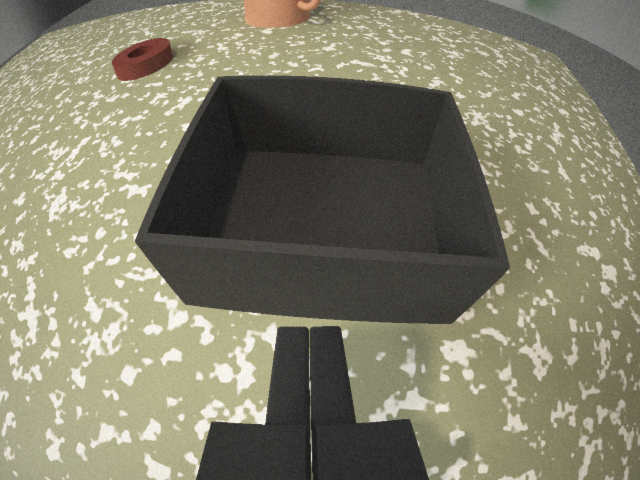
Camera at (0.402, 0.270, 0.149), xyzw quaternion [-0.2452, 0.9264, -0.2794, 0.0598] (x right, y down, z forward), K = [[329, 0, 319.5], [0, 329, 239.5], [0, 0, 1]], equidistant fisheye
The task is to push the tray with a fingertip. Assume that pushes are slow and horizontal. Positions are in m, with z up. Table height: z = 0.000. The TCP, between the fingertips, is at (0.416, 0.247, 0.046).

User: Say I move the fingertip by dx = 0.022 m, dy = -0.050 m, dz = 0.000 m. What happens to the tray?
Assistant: It slides along with almost no turn.

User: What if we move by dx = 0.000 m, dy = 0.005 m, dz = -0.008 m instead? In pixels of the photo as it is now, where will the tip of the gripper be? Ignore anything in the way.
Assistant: (302, 363)

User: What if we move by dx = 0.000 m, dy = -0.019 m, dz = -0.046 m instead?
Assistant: (329, 337)

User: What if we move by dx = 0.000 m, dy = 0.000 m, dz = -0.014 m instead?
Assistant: (309, 355)

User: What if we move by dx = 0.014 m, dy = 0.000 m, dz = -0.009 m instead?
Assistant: (273, 332)

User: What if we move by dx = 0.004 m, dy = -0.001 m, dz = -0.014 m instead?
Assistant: (301, 347)

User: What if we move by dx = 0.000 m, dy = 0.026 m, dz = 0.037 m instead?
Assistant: (241, 408)
